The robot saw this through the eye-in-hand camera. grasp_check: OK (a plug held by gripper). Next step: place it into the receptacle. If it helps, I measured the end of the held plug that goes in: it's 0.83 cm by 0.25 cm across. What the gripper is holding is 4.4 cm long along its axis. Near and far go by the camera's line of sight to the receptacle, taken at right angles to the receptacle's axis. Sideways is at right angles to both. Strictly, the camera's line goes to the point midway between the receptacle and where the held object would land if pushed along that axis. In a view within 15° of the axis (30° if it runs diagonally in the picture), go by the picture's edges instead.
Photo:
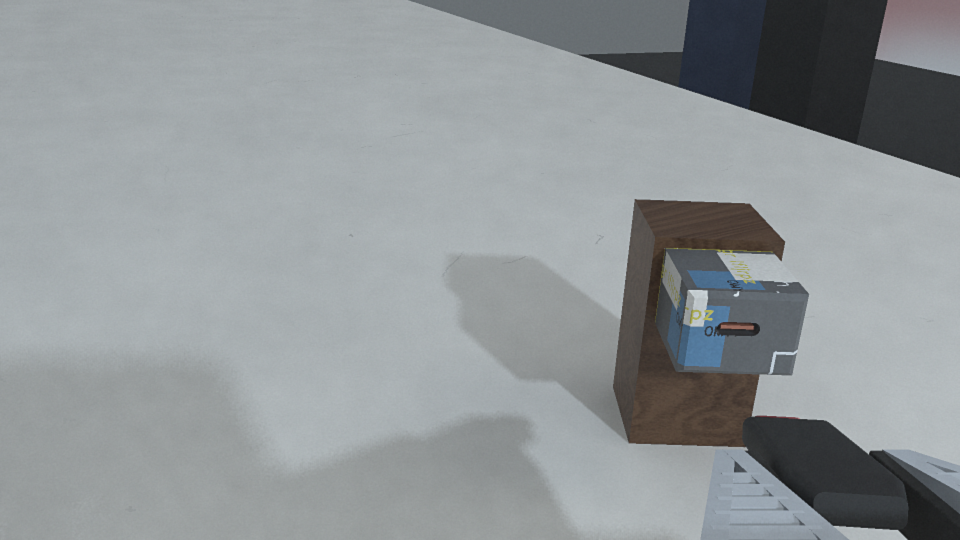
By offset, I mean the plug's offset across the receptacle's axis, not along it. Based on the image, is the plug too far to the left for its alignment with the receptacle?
Yes

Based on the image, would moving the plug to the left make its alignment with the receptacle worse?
Yes

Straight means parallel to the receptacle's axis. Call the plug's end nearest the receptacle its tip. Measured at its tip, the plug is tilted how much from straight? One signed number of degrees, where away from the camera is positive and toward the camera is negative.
+22°

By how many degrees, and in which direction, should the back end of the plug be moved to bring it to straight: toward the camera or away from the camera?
22°, away from the camera

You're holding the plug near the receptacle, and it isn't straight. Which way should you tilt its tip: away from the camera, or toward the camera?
toward
